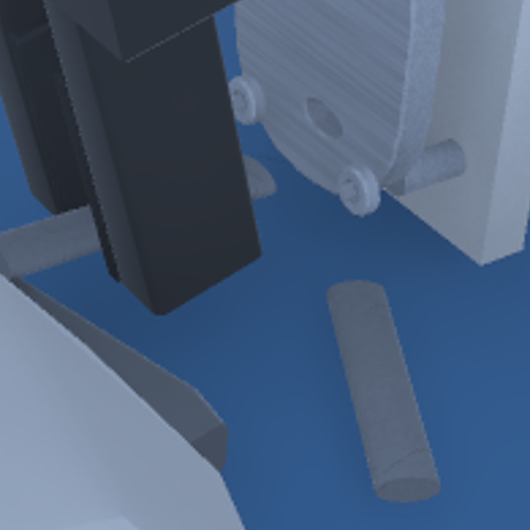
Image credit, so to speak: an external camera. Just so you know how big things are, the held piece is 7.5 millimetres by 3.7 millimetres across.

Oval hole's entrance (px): (322, 119)

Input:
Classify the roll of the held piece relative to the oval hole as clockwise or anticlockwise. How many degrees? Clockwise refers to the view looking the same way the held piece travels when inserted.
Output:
1° clockwise
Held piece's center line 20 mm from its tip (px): (124, 218)
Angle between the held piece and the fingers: 74°
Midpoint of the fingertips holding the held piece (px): (145, 228)
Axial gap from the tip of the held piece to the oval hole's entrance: 10.2 mm
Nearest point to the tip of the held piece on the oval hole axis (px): (257, 139)
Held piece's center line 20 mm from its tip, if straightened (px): (124, 218)
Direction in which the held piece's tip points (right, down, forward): [0.78, -0.29, 0.55]

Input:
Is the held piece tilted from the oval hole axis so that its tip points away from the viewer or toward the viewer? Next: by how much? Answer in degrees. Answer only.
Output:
0°
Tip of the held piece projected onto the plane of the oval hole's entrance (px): (323, 154)
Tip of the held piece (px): (259, 175)

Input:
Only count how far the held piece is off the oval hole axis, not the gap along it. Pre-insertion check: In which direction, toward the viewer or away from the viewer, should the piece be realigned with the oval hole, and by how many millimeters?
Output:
Toward the viewer, 2.3 mm

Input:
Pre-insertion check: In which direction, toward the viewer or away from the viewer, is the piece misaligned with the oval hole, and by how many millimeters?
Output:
Away from the viewer, 2.3 mm
